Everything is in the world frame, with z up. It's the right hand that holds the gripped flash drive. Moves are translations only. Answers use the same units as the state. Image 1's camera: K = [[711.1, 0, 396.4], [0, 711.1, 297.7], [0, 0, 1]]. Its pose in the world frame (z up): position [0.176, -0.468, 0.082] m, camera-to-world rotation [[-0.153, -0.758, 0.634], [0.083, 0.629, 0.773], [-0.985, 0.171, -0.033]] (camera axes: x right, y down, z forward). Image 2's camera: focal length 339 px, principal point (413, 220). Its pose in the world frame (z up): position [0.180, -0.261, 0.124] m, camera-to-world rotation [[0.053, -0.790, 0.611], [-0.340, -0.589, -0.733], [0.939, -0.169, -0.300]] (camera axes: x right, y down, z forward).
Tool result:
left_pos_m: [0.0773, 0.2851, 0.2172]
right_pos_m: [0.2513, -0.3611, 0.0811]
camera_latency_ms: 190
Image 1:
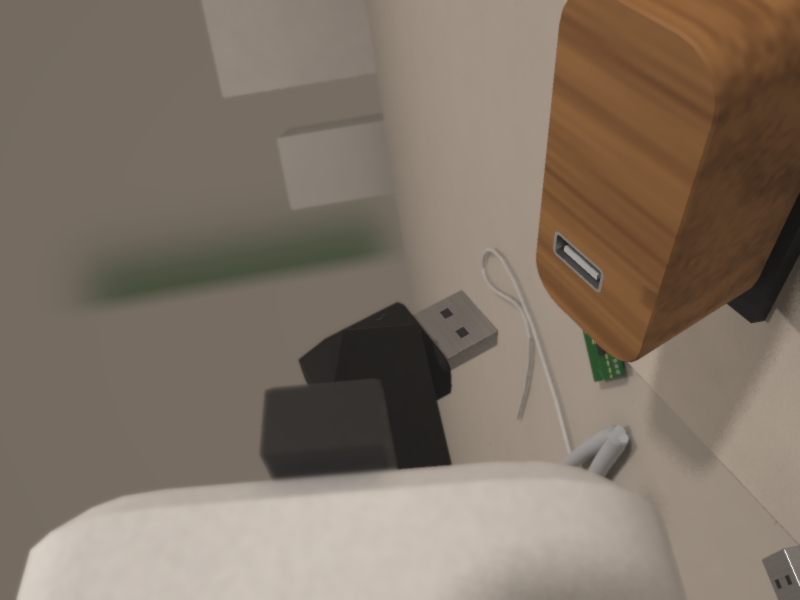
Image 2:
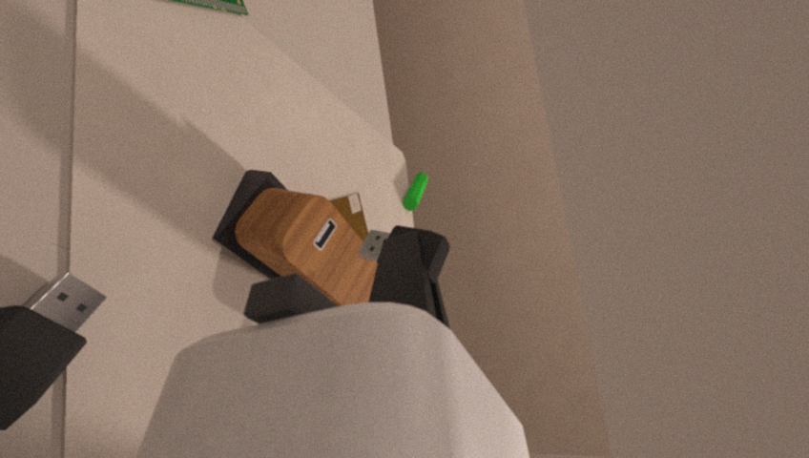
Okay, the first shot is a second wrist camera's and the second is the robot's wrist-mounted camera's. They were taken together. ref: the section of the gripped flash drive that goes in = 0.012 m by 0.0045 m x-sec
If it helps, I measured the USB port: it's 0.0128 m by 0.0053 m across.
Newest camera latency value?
190 ms
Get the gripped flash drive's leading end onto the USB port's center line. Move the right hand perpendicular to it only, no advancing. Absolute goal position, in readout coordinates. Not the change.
[0.2512, -0.3612, 0.0811]
